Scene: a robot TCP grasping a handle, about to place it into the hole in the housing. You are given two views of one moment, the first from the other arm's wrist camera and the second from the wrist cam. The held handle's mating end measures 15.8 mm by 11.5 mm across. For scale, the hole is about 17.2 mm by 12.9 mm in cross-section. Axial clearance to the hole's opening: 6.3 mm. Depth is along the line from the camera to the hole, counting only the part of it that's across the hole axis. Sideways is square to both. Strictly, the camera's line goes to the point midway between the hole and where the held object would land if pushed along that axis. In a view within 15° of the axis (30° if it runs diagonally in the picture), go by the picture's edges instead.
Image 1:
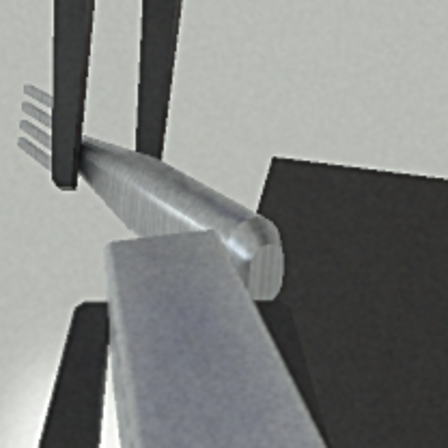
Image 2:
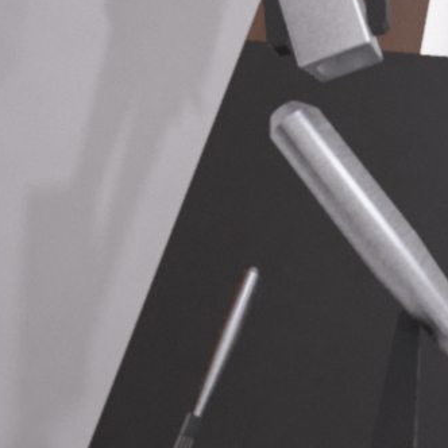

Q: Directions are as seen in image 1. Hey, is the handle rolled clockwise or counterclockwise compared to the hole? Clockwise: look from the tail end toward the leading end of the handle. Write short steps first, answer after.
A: Across its leading end, its midline runs from [263, 303] to [268, 244]
Matched to the hole, that would run from [267, 302] to [264, 245]
So it's rolled about 10° counterclockwise
=> counterclockwise

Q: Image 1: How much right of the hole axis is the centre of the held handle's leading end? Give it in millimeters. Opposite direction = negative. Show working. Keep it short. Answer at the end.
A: Leading end at [266, 273], hole at [166, 306]
Gap along the axis ≈ 6.3 mm
Pushed straight in, it lands at [276, 292]
Its miss has a component of 107.6 px right
Scale that way ≈ 6.52 px/mm
Offset = 107.6 / 6.52 = 16.5 mm
=> 16.5

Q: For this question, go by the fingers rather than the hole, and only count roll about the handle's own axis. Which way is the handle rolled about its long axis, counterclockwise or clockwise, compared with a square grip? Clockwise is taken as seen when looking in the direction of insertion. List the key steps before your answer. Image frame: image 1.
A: Across its leading end, its midline runs from [263, 303] to [268, 244]
Square in the fingers, that would run from [268, 302] to [264, 245]
So it's rolled about 11° counterclockwise
=> counterclockwise

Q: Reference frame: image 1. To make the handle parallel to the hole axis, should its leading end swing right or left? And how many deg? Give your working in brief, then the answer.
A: Leading end at [266, 273]
50 mm back along its center line: [131, 185]
If it were straight, that would be at [208, 173]
The difference has a component of 75.1 px left
At about 4.5 px/mm, that's 75.1 / 4.5 = 16.7 mm
Its tail end leans asin(16.7 / 50) = 20° that way, so its leading end points right
=> 20° left

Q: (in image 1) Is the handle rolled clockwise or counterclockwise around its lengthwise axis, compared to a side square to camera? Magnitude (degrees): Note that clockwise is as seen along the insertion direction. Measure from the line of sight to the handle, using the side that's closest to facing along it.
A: 30° clockwise
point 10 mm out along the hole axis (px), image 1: [157, 276]
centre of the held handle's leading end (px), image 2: [285, 110]
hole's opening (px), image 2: [344, 63]
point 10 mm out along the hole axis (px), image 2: [356, 100]
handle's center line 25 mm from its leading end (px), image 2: [346, 189]
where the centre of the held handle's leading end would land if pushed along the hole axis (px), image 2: [278, 86]
